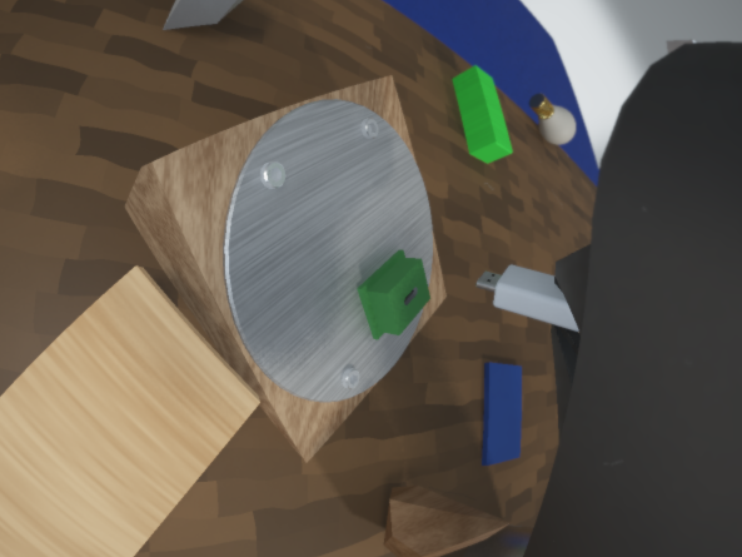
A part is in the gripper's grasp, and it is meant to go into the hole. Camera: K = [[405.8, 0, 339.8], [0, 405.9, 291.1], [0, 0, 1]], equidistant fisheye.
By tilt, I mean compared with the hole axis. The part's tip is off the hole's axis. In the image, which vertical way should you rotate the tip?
Down

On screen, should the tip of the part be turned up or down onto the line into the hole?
down

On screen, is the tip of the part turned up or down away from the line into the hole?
up

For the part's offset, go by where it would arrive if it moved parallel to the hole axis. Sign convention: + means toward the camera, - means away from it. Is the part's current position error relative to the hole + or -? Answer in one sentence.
The error is -.

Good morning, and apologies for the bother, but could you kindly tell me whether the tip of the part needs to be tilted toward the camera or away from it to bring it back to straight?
Away

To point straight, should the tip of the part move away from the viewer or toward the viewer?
away

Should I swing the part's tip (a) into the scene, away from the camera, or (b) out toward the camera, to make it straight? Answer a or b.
a

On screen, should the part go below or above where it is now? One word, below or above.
below

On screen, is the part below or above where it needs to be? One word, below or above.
above
